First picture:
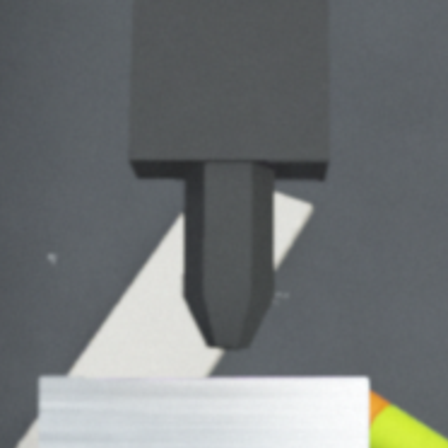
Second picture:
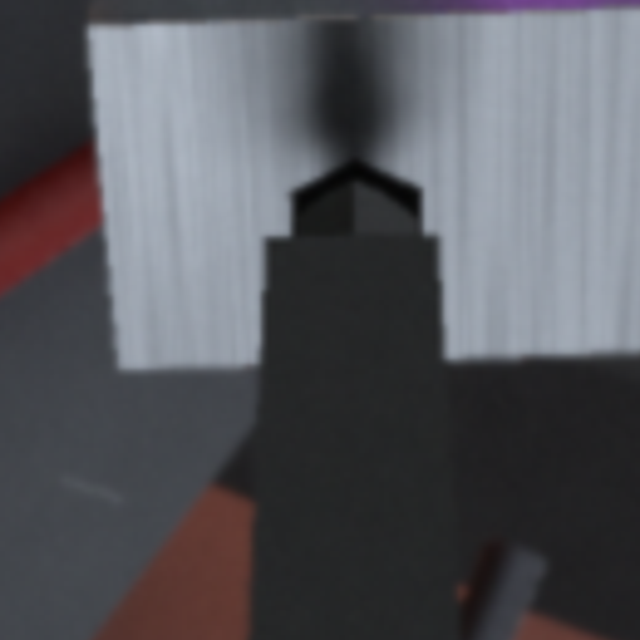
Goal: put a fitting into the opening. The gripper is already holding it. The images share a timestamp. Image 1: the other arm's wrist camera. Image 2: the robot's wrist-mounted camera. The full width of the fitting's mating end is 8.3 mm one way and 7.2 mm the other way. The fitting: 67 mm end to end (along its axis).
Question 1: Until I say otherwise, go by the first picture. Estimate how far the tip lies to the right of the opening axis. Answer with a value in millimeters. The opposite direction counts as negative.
3.1
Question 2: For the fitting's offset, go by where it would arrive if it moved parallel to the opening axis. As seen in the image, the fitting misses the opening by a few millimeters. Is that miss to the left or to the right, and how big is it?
To the right, 3.1 mm
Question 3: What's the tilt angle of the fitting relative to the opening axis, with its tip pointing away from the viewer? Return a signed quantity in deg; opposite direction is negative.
-1
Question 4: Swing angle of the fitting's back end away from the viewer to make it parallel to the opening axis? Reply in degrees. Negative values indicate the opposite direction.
-1
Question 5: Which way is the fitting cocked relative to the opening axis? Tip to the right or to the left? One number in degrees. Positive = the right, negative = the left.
-1
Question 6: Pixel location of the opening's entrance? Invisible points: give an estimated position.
(193, 383)
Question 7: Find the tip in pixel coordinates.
(227, 348)
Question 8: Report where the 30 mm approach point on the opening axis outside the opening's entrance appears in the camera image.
(195, 56)
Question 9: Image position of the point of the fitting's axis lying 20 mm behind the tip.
(230, 129)
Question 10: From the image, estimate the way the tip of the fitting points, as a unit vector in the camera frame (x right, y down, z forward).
[-0.01, 0.98, -0.18]
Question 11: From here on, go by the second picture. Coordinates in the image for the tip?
(354, 208)
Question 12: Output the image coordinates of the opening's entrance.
(356, 221)
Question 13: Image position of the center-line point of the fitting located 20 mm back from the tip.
(356, 418)
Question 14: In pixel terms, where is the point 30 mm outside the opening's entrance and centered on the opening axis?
(373, 551)
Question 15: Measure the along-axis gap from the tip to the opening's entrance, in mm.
3.2
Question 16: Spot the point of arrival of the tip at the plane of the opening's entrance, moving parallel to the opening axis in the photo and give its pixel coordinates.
(353, 178)
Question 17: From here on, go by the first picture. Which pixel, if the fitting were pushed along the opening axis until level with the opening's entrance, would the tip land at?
(227, 383)
